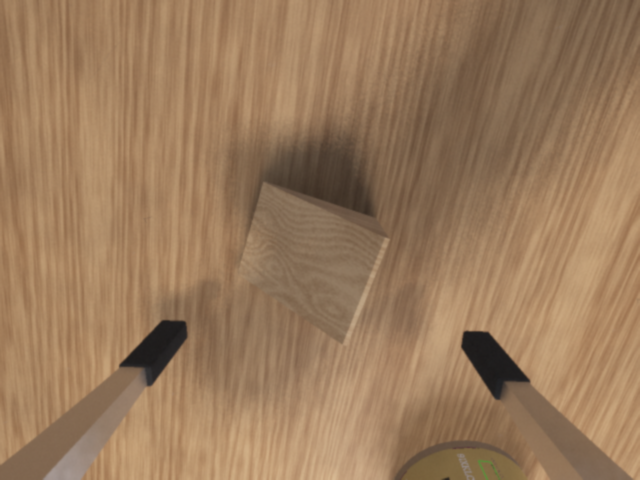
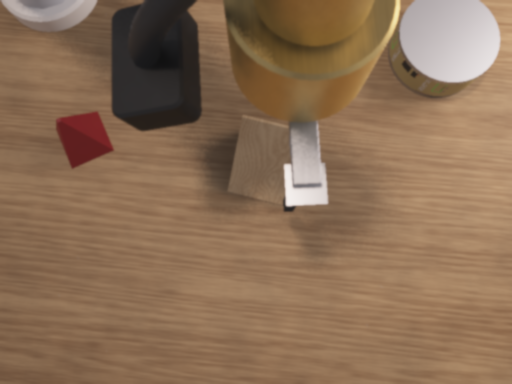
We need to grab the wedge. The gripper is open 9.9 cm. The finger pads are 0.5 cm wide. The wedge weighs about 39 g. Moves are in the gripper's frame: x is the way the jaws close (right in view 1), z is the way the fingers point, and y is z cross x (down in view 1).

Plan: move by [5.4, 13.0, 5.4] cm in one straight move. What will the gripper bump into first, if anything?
The can

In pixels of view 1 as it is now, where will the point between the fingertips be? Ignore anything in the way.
[406, 478]
